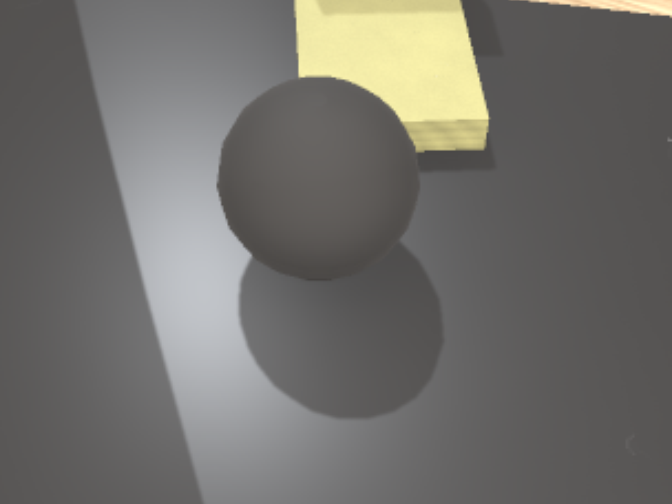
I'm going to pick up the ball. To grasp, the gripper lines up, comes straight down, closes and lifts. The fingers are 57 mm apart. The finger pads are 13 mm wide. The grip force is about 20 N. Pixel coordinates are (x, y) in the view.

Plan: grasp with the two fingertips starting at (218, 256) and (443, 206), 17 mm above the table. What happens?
It's held firmly, and lifts cleanly.
